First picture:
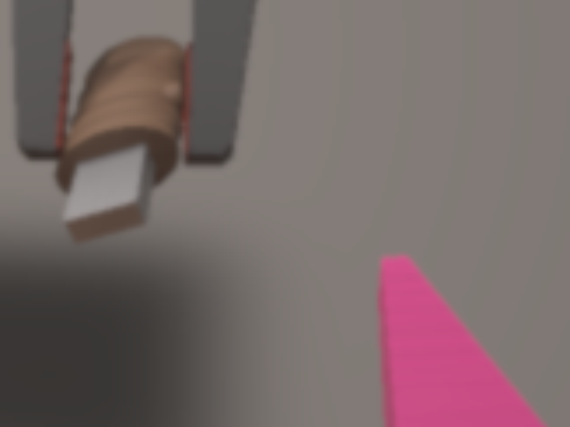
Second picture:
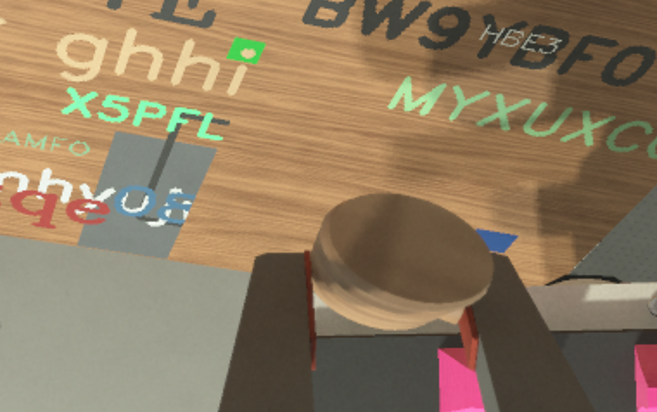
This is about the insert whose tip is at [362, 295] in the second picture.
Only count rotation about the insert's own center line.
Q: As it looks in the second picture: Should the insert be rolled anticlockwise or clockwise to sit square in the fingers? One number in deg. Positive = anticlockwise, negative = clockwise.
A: +20

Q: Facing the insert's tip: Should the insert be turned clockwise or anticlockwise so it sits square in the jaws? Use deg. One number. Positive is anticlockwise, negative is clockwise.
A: -20

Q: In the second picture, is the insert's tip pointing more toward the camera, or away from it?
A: away
